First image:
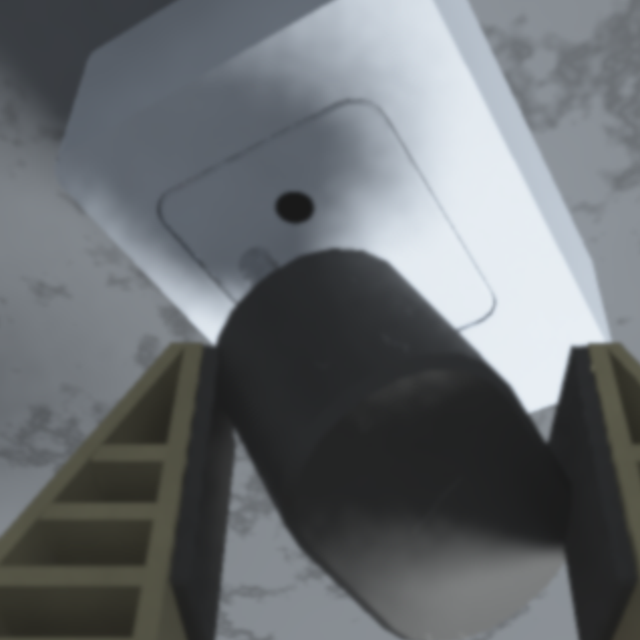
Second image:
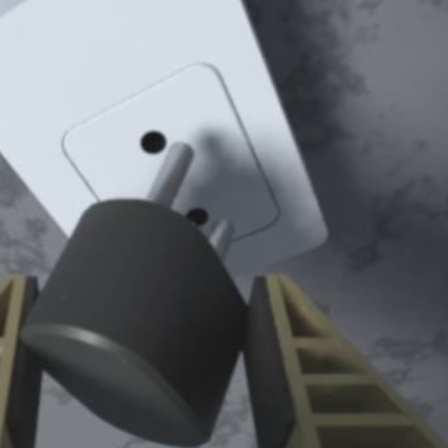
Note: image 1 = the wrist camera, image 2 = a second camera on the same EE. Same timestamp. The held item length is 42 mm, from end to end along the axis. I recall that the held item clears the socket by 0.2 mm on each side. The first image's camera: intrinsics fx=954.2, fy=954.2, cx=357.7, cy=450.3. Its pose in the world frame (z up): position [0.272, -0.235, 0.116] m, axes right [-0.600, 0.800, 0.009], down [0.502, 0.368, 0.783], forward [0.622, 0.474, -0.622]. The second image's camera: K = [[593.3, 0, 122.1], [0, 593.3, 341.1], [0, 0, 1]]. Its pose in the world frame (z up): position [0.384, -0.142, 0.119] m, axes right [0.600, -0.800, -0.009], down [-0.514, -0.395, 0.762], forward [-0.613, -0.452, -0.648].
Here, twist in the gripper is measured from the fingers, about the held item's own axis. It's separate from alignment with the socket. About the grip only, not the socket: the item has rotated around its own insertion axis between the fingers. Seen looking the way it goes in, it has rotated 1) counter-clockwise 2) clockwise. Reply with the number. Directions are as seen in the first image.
1
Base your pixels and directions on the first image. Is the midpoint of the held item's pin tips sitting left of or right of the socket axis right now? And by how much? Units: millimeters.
Left, 4.5 mm
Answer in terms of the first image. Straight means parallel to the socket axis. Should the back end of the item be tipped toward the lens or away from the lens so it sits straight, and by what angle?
Away from the lens, 16°
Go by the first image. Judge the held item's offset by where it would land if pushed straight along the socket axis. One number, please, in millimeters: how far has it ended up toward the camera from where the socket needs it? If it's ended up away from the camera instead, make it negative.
-3.3 mm
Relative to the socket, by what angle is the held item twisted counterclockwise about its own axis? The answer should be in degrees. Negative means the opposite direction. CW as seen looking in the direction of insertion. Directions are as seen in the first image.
-1
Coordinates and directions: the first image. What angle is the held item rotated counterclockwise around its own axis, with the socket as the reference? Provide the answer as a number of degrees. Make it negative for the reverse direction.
-1
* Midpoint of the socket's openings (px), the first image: (335, 261)
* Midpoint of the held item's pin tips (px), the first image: (297, 316)
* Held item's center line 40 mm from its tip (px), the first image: (437, 507)
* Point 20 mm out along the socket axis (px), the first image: (334, 378)
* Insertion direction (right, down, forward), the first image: [-0.01, -0.78, 0.62]
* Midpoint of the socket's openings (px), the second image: (176, 182)
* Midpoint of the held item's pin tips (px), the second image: (205, 190)
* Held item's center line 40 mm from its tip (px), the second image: (121, 384)
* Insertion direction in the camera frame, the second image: [0.01, -0.76, 0.65]
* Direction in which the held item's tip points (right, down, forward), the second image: [0.37, -0.84, 0.39]
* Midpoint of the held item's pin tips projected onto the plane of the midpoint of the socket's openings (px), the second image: (202, 168)
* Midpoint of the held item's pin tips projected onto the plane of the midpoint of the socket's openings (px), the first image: (299, 280)
